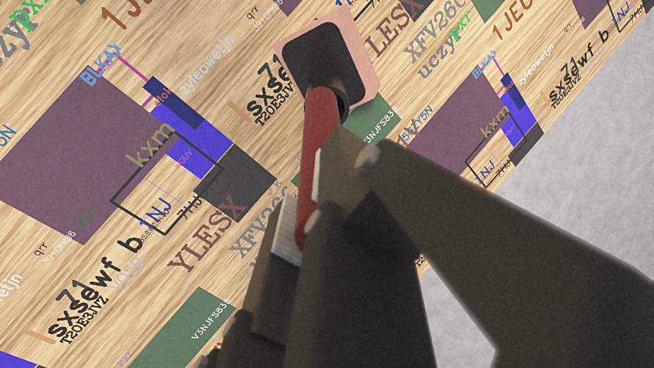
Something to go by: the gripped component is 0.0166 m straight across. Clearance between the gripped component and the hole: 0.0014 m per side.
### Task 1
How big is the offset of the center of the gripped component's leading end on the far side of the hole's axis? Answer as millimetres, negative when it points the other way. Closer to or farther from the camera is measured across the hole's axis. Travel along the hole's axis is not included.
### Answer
-3.8
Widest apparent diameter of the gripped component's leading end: 31 px
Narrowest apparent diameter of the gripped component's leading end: 30 px
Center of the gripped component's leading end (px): (321, 102)
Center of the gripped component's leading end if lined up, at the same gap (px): (326, 109)

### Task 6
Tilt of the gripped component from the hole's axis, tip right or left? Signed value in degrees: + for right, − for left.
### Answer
-1.2

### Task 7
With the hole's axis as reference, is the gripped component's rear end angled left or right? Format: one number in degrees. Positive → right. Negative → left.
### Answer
1.2
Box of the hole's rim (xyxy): [308, 90, 344, 126]

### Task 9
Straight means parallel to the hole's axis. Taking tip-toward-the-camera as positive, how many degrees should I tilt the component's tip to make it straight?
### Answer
-1.7 degrees

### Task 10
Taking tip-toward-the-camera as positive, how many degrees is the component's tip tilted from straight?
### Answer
1.7 degrees
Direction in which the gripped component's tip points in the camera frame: [-0.02, -0.50, 0.87]
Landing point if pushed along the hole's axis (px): (321, 101)
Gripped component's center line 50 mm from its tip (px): (322, 138)
